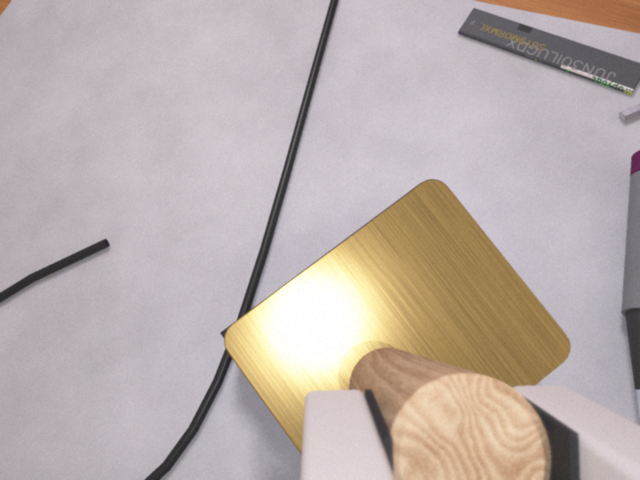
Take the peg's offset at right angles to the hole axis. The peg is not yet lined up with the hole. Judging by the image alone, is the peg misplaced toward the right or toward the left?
Toward the right
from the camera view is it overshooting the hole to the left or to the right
to the right
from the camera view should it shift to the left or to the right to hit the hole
to the left
